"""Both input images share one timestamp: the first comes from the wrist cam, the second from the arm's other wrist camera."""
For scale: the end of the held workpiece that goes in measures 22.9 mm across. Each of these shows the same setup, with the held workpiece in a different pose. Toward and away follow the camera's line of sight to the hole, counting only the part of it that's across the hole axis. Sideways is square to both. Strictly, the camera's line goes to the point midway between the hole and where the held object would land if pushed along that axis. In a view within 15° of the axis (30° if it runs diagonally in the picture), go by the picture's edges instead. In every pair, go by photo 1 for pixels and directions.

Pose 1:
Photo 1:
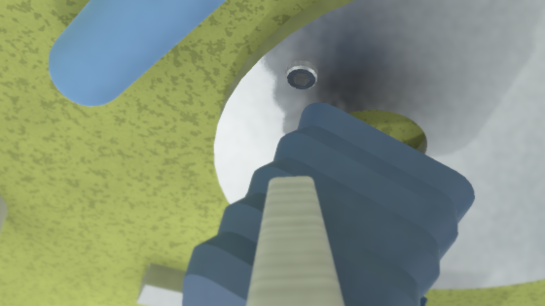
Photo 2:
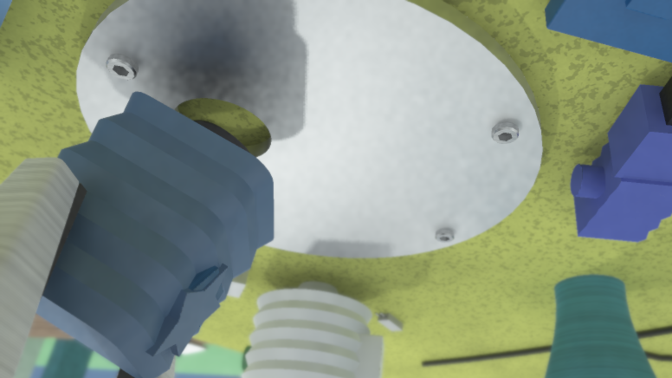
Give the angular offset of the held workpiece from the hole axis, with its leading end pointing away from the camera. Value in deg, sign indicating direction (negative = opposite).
10.3

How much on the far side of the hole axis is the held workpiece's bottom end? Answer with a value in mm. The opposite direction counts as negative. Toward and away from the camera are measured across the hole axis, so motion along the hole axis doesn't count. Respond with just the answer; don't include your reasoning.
0.9

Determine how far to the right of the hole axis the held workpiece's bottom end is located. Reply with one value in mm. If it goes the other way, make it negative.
1.8

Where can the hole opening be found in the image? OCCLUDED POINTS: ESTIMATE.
(371, 147)

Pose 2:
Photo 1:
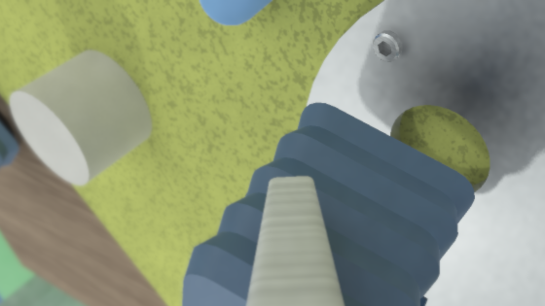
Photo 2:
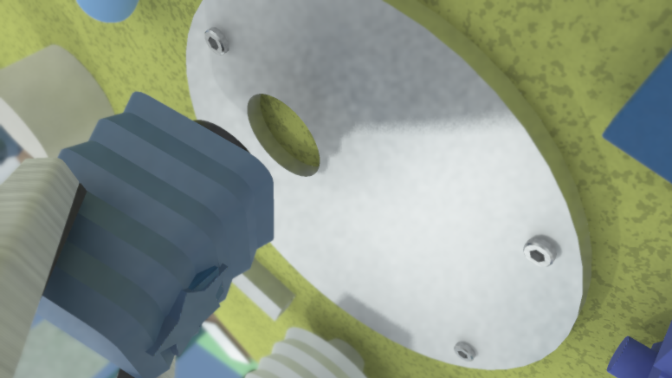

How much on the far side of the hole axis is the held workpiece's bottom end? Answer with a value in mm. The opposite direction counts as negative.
3.4

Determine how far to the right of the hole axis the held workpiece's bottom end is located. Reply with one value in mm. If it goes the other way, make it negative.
-6.3

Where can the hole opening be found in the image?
(437, 153)

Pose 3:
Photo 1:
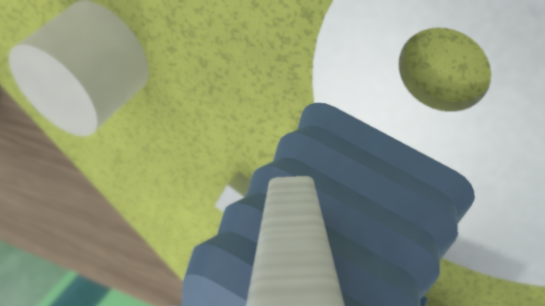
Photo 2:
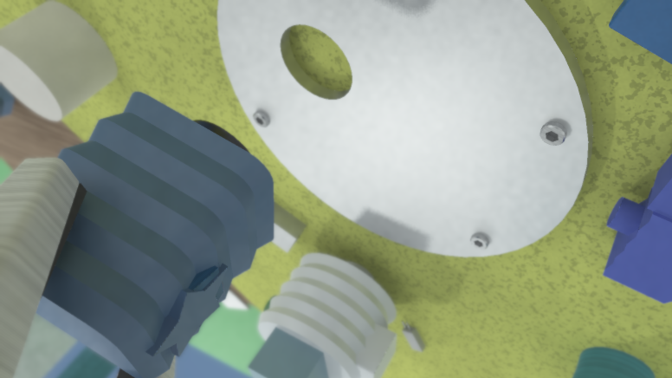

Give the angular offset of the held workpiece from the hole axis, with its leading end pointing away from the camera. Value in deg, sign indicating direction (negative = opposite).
0.0

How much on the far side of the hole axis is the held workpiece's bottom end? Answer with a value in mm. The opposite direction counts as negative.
0.0

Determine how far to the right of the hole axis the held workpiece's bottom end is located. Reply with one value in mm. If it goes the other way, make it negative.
0.0

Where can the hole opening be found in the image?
(443, 71)
